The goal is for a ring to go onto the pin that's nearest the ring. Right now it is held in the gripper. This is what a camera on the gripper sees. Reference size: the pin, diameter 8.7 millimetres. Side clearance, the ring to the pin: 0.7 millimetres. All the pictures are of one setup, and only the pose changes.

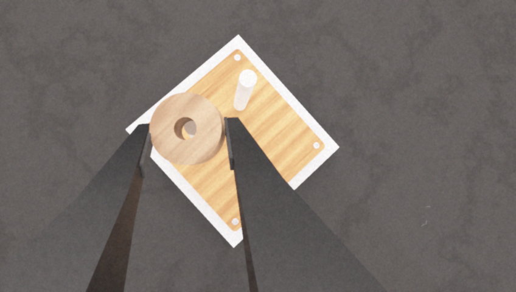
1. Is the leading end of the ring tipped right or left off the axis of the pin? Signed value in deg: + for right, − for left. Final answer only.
+10

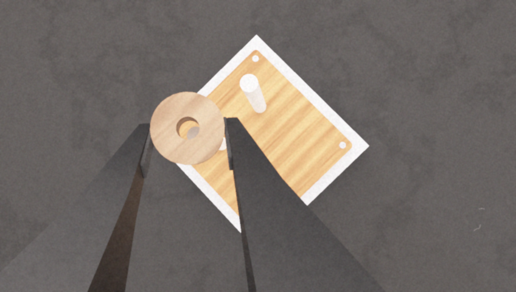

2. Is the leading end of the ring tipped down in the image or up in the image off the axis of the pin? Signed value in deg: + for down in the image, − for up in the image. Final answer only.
+5
